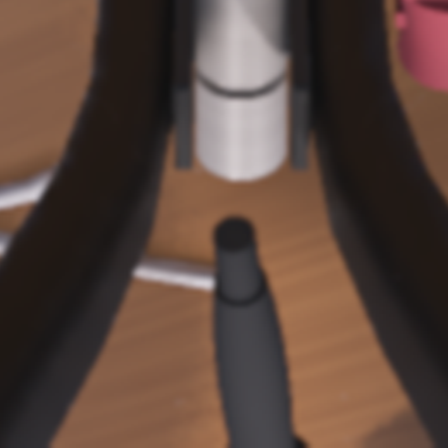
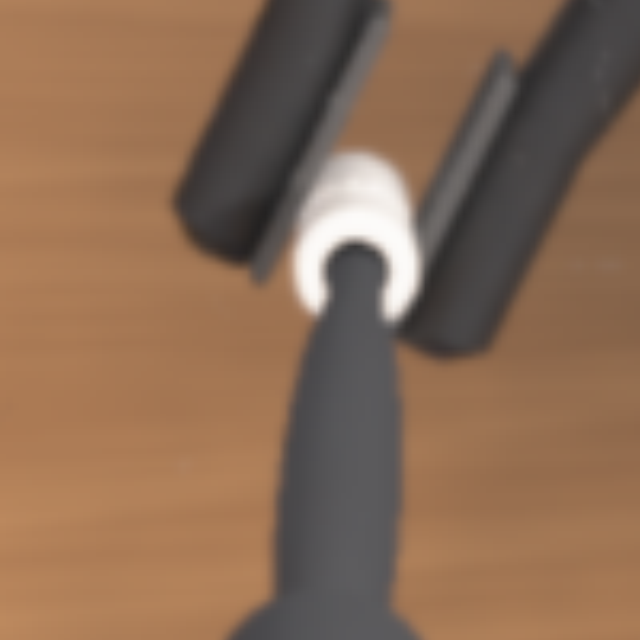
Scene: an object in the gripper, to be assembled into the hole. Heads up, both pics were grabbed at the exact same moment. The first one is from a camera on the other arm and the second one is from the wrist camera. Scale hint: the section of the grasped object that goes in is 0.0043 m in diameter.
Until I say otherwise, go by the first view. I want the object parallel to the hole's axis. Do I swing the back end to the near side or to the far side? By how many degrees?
16° to the near side

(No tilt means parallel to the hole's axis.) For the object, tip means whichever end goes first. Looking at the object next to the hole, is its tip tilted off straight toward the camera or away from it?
Its tip is tilted off toward the camera.

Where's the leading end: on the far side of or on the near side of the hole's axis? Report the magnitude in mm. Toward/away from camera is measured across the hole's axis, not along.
1 mm to the near side

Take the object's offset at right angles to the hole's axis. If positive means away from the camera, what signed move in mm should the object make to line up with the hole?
+1 mm
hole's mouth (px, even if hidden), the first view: [241, 152]
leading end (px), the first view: [233, 233]
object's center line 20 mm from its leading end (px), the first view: [249, 347]
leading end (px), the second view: [355, 278]
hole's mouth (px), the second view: [355, 272]
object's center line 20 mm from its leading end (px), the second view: [344, 432]
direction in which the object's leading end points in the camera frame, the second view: [0.06, -0.43, 0.90]
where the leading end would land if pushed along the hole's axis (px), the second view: [354, 251]
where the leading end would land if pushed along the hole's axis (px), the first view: [233, 161]

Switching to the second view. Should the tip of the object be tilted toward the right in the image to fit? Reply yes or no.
no

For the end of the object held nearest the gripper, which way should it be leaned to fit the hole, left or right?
right

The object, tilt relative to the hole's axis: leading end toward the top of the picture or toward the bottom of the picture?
up
